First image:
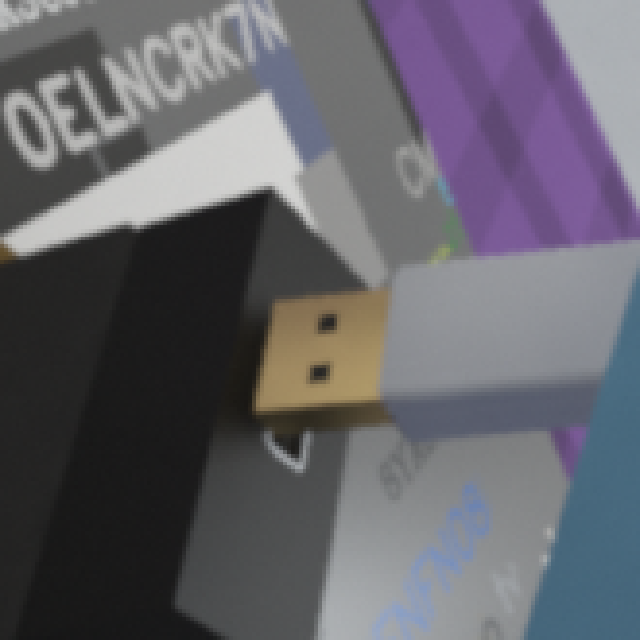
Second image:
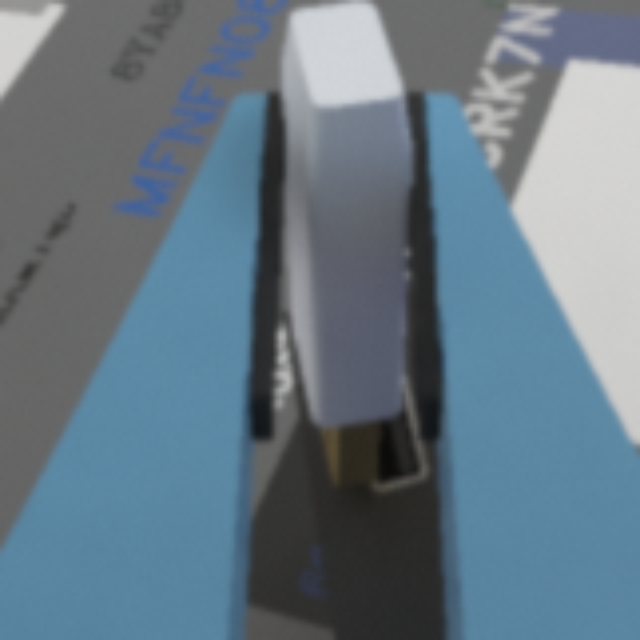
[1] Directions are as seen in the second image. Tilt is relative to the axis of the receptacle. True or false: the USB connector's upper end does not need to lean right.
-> true
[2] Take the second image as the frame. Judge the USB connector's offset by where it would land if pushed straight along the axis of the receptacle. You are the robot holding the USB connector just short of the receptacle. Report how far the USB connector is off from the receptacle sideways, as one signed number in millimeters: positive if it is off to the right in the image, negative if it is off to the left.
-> -4.5 mm
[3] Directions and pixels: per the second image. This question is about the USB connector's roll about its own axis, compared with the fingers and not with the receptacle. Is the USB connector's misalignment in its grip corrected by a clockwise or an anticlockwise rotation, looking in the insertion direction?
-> Clockwise
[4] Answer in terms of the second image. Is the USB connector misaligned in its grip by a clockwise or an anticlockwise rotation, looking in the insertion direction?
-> Anticlockwise
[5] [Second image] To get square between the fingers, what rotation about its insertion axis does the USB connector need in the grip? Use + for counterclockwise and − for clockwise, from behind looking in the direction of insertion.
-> -11°
